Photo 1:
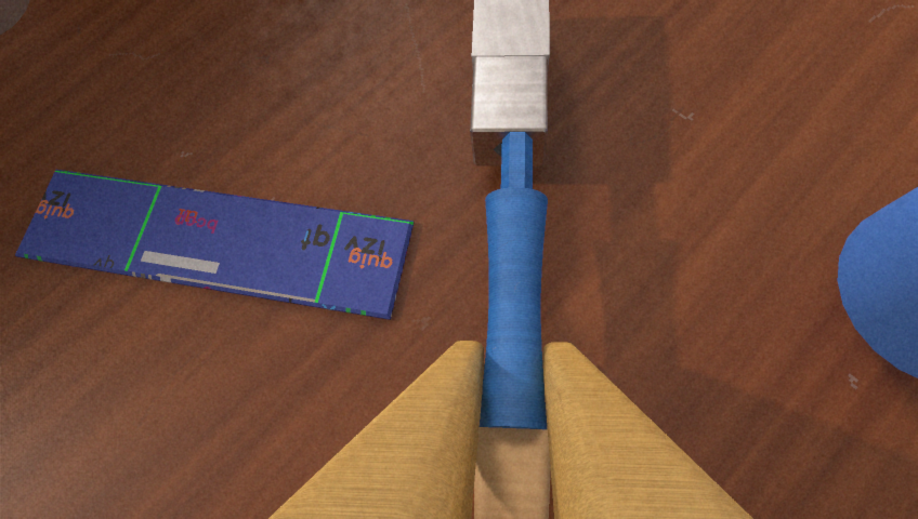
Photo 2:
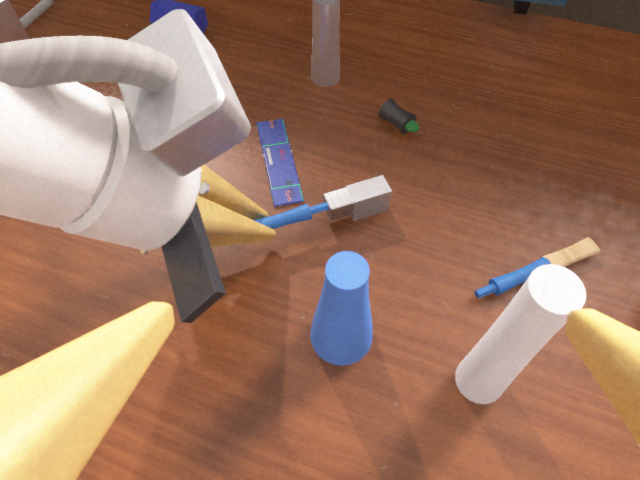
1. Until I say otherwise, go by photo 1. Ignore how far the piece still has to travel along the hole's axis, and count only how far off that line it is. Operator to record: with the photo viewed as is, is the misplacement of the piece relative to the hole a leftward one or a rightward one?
Rightward
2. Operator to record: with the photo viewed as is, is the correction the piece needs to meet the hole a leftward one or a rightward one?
Leftward
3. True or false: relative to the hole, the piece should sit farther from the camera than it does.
True
